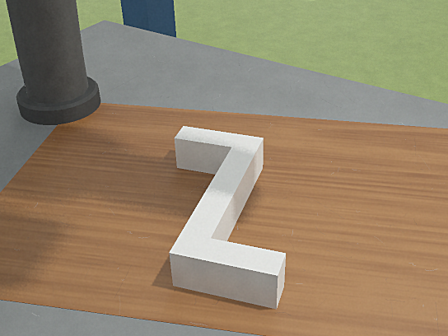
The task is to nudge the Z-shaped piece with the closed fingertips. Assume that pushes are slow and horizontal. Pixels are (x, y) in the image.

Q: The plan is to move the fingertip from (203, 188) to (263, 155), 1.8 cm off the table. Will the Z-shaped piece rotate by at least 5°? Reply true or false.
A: true
